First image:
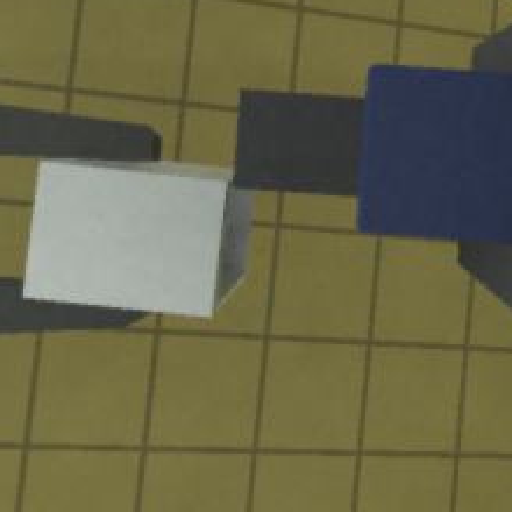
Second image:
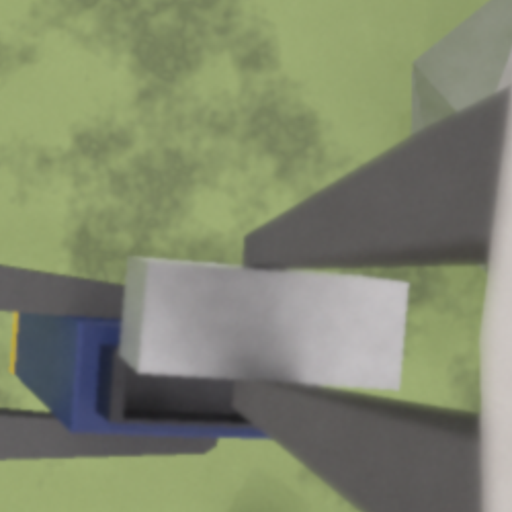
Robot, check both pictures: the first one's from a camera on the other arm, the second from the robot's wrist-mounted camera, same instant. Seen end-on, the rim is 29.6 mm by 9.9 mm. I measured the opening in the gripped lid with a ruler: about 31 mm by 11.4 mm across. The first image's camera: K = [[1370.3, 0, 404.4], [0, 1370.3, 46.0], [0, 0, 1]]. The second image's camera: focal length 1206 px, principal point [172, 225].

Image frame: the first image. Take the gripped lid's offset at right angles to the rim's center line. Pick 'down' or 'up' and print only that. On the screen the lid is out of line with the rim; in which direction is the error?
down
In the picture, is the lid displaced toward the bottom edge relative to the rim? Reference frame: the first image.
Yes
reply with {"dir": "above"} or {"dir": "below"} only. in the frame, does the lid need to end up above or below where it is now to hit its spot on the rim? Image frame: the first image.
{"dir": "above"}
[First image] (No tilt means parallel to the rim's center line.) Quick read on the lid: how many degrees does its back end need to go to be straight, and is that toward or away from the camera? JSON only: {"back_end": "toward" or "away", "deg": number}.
{"back_end": "away", "deg": 3.0}
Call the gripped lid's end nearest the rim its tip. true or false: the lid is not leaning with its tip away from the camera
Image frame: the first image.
false
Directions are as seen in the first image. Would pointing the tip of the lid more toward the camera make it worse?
No
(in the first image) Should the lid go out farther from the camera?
No
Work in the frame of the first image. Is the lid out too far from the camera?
Yes
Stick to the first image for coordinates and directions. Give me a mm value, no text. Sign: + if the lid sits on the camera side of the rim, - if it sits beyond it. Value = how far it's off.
-2.9
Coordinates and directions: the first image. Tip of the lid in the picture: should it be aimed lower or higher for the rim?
higher
